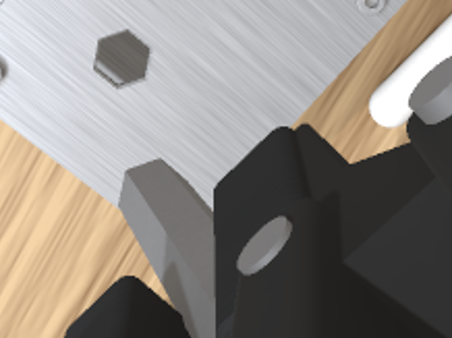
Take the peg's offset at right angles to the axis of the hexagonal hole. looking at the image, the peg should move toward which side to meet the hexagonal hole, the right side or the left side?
the left side
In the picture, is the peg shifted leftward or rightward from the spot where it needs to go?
It's shifted rightward.
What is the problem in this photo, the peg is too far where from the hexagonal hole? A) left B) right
B
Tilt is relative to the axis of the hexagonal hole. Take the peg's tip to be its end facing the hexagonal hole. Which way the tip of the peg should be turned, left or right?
It should be turned to the right.
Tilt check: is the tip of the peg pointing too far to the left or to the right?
left
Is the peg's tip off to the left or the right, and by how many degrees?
The left, 6°
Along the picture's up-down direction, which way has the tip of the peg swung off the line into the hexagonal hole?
Downward
